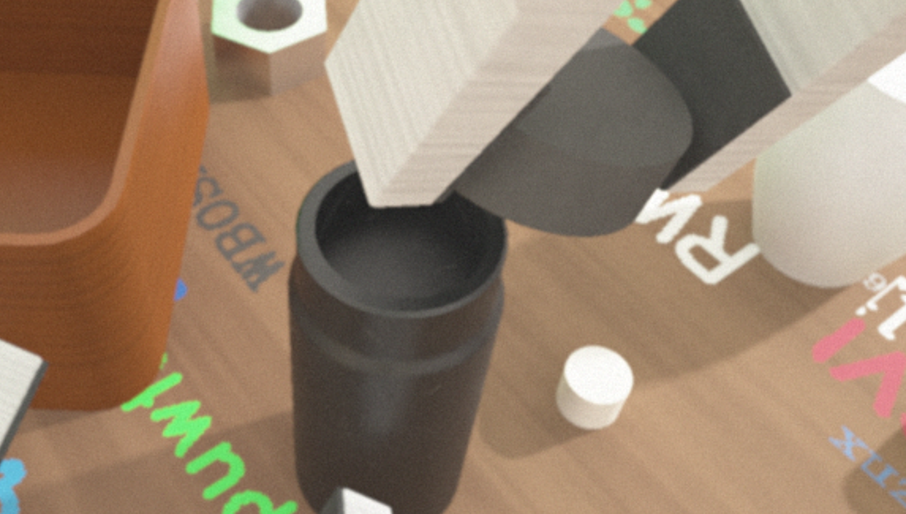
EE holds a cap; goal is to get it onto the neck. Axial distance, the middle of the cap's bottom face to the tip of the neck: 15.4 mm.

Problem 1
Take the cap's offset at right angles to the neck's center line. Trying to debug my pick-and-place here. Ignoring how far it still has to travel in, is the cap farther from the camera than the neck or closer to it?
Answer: Farther

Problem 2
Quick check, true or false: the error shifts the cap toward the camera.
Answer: False

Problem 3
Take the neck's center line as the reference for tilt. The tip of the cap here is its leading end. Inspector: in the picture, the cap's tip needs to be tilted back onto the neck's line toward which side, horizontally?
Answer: Right

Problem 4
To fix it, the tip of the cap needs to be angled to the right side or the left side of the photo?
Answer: It needs to be angled to the right side.

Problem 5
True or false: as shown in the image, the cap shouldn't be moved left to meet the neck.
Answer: False

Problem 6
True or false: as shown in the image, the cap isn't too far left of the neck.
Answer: True

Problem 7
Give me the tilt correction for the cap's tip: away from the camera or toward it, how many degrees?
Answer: Away from the camera, 12°

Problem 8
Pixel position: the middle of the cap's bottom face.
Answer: (521, 141)

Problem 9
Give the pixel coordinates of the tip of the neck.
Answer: (402, 226)

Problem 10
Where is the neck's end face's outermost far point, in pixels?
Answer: (417, 154)

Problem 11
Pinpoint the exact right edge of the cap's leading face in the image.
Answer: (644, 190)

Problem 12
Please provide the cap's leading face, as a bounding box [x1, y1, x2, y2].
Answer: [394, 60, 643, 238]

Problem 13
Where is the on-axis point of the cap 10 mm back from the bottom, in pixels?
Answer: (552, 86)

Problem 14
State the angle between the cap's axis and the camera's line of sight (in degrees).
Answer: 60

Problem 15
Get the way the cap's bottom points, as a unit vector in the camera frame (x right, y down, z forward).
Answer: [-0.31, 0.71, 0.64]

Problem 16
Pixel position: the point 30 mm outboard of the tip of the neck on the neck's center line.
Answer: (417, 78)

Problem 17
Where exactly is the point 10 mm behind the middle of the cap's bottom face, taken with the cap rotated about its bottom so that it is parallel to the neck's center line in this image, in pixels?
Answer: (533, 89)

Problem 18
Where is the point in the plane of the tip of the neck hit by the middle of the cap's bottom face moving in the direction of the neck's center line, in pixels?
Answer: (505, 211)

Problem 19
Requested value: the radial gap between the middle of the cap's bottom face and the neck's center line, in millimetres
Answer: 16.5
